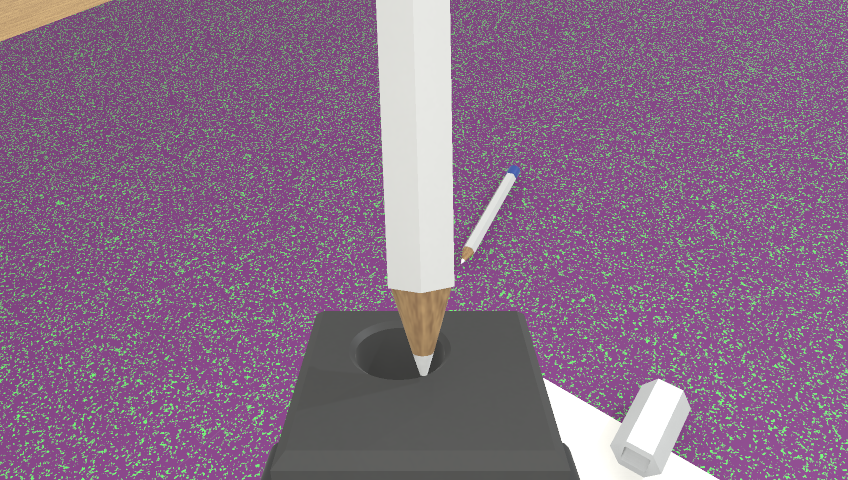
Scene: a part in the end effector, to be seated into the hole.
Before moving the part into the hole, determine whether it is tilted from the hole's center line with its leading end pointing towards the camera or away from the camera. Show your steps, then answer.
If it were straight, the part would be seen about 52° from end-on
It's seen about 65° from end-on
Its rear end leans 65 - 52 = 13° away from the camera, so its leading end points towards the camera
Final answer: Towards
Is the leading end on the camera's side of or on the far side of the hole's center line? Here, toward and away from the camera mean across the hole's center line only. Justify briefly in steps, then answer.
Leading end at x=423, y=374, hole at x=400, y=347
Gap along the axis ≈ 0.8 mm
Pushed straight in, it lands at x=423, y=379
Its miss has a component of 31.7 px towards the camera
Scale that way ≈ 4.25 px/mm
Offset = 31.7 / 4.25 = 7.5 mm
Final answer: Camera's side
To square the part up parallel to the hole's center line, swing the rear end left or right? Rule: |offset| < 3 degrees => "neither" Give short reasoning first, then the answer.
Leading end at x=423, y=374
30 mm back along its center line: x=417, y=152
If it were straight, that would be at x=424, y=162
The difference has a component of 5.9 px left
At about 8.32 px/mm, that's 5.9 / 8.32 = 0.7 mm
Its rear end leans asin(0.7 / 30) = 1° that way, so its leading end points right
Final answer: neither
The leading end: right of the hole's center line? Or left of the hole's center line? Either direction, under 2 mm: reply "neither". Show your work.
Leading end at x=423, y=374, hole at x=400, y=347
Gap along the axis ≈ 0.8 mm
Pushed straight in, it lands at x=423, y=379
Its miss has a component of 23.4 px right
Scale that way ≈ 7.01 px/mm
Offset = 23.4 / 7.01 = 3.3 mm
Final answer: Right
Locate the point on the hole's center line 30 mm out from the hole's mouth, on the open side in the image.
x=396, y=151
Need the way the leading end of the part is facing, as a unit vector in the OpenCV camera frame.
[0.03, 0.97, 0.23]
